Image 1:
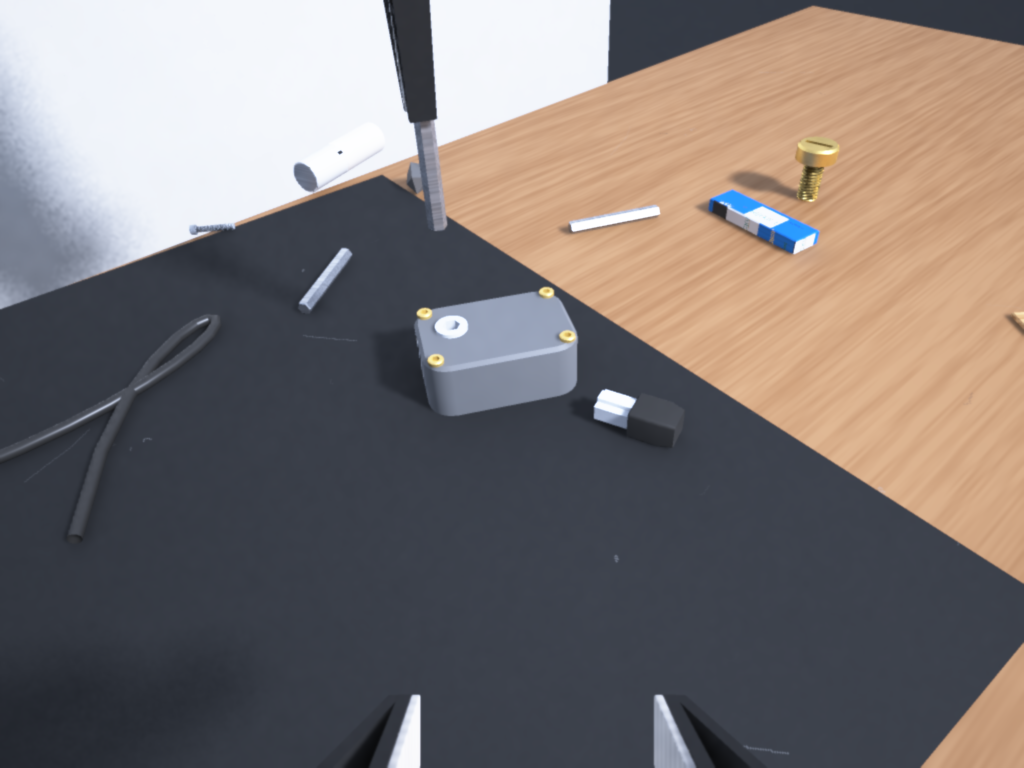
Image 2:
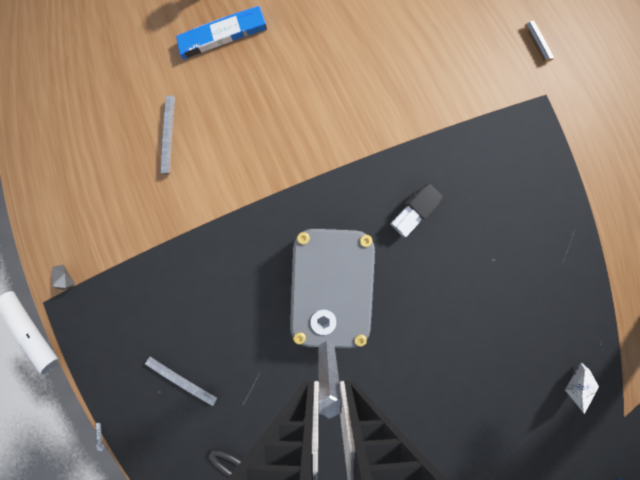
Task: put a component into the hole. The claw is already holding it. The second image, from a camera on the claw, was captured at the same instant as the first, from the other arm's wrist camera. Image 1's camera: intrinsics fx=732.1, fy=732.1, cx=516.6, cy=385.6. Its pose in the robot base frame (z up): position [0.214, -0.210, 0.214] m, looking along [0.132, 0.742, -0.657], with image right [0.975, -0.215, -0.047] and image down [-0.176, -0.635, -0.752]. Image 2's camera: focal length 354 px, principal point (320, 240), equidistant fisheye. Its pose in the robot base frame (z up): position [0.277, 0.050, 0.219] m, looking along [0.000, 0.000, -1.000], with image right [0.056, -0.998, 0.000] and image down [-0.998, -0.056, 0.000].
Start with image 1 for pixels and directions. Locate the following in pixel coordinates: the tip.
(437, 227)

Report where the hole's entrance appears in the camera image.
(451, 325)

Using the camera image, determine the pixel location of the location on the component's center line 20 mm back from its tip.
(431, 178)

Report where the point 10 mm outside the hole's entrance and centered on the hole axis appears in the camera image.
(448, 306)

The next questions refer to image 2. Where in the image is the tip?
(326, 348)

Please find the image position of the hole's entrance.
(323, 322)

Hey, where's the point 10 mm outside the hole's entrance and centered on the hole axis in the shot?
(323, 327)

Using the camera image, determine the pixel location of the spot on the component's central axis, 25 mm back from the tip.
(327, 370)

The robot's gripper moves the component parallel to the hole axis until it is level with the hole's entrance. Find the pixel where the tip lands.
(324, 323)

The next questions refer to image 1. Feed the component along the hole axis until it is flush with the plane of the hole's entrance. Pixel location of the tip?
(451, 326)
